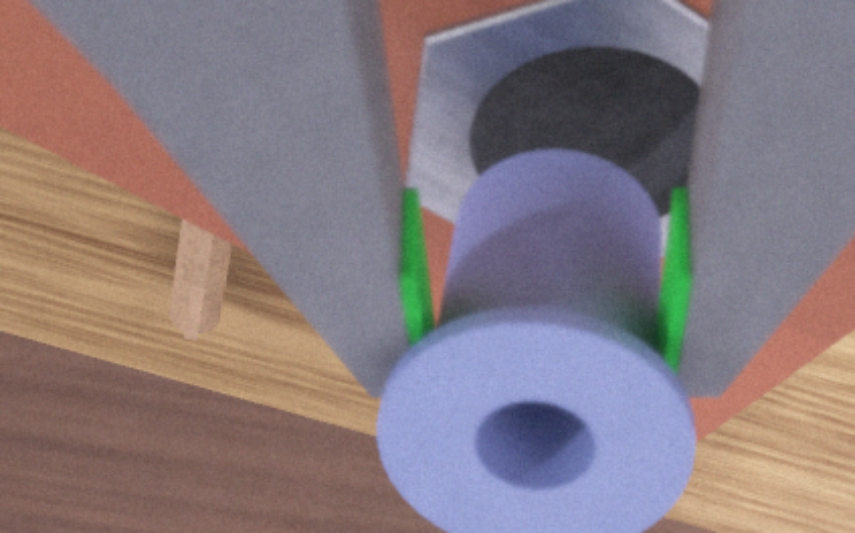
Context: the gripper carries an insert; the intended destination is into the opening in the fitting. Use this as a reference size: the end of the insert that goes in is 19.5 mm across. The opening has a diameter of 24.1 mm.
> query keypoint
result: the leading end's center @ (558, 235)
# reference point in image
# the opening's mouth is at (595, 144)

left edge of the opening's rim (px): (469, 146)
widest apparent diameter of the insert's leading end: 206 px
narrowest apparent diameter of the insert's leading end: 164 px
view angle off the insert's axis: 37 deg
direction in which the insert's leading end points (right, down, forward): [0.07, -0.64, 0.76]

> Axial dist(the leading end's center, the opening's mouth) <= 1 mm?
no
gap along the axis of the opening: 7.9 mm
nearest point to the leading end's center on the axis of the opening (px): (596, 201)
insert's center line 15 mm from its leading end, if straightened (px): (559, 355)
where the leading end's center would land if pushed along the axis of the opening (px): (558, 177)

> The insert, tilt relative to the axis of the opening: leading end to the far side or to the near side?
far side

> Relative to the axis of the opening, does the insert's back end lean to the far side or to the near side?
near side

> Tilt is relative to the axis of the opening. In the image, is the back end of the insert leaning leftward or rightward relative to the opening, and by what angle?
Leftward, 4°

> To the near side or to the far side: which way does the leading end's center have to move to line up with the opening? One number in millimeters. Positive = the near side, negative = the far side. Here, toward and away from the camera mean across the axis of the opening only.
4.3

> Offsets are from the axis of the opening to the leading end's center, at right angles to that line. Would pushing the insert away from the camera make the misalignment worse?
Yes
